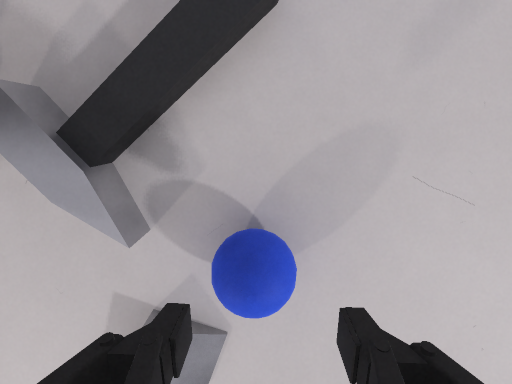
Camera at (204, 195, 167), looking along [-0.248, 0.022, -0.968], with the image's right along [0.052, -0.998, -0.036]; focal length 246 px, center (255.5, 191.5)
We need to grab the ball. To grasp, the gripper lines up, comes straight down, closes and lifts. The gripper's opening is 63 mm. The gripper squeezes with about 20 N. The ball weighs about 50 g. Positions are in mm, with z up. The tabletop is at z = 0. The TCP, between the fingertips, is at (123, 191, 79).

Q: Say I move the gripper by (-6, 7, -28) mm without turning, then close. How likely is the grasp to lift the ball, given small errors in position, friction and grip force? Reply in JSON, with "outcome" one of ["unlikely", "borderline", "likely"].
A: {"outcome": "unlikely"}

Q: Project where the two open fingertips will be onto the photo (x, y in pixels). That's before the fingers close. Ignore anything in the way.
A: (194, 290) and (308, 292)

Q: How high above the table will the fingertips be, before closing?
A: 50 mm

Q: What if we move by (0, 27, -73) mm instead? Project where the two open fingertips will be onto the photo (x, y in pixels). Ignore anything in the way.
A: (183, 242) and (270, 243)

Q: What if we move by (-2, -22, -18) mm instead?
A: (244, 301) and (370, 304)

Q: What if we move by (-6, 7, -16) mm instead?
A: (187, 306) and (312, 309)

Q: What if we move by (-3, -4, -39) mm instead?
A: (218, 275) and (325, 277)

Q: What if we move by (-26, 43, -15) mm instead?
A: (119, 334) and (238, 337)

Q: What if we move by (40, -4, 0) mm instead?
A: (199, 236) and (361, 238)

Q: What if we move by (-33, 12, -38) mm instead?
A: (190, 317) and (293, 320)

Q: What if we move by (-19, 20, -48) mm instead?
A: (182, 288) and (280, 290)
